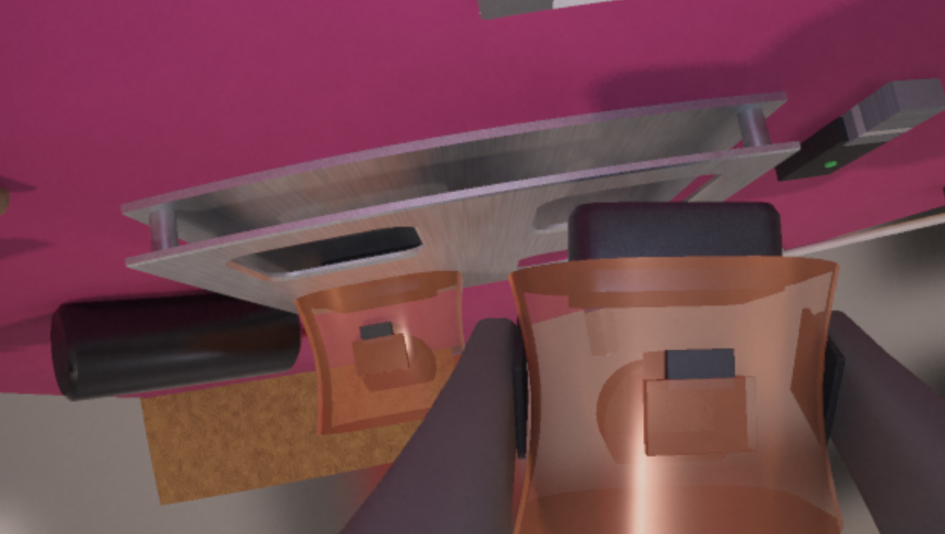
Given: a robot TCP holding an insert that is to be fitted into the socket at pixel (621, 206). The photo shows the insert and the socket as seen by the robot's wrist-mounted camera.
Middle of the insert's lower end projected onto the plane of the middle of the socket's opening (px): (652, 166)
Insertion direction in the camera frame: [-0.19, -0.98, 0.07]
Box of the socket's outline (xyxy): [530, 172, 731, 236]
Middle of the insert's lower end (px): (664, 221)
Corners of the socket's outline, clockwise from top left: (543, 200), (731, 172), (679, 211), (530, 236)
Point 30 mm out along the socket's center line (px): (651, 353)
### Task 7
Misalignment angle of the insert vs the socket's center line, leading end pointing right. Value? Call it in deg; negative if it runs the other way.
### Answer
9.4
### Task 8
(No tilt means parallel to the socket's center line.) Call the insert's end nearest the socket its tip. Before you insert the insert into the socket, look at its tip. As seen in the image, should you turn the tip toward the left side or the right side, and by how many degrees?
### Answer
The left side, 9.4 degrees
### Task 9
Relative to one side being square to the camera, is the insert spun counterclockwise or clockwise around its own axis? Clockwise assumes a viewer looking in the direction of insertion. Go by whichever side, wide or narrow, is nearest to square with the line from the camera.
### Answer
Clockwise
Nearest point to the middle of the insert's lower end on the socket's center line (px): (630, 250)
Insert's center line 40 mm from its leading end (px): (670, 476)
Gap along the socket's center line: 9.1 mm
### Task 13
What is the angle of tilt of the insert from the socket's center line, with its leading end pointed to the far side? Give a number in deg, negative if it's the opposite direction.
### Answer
2.5
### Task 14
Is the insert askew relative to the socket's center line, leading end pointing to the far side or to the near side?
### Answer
Far side
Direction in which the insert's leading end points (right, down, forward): [-0.02, -1.00, 0.09]
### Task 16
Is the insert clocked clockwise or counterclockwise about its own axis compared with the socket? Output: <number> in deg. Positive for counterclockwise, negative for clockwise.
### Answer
6.7
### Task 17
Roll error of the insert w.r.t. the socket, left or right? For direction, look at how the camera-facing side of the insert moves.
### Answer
Left
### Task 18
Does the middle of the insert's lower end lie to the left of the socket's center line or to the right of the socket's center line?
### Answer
Right
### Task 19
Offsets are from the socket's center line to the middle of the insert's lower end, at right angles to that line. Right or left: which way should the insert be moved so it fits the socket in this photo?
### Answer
left
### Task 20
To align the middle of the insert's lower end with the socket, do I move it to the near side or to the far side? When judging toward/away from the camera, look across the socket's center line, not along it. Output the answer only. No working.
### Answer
Far side
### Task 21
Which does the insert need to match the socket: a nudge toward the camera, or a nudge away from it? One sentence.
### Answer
It needs a nudge away from the camera.
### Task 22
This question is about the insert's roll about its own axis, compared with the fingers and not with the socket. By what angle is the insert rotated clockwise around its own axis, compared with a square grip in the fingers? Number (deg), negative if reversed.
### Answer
-0.7
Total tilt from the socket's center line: 9.8°
